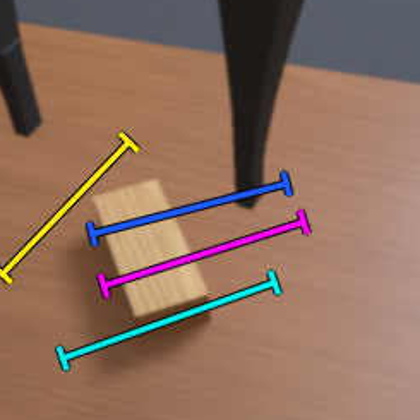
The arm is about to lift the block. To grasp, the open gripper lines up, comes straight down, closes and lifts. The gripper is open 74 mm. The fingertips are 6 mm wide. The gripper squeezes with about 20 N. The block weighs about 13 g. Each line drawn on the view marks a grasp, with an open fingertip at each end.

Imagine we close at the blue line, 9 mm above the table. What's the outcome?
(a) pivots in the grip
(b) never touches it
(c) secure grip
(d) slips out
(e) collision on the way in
c
